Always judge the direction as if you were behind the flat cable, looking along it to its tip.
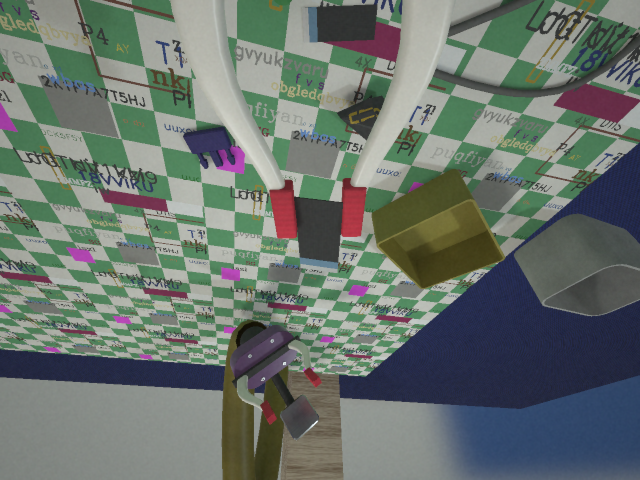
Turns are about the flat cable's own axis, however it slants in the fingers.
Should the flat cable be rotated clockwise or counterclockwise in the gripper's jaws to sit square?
Counterclockwise
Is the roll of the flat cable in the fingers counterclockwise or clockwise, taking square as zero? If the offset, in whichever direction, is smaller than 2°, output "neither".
Clockwise
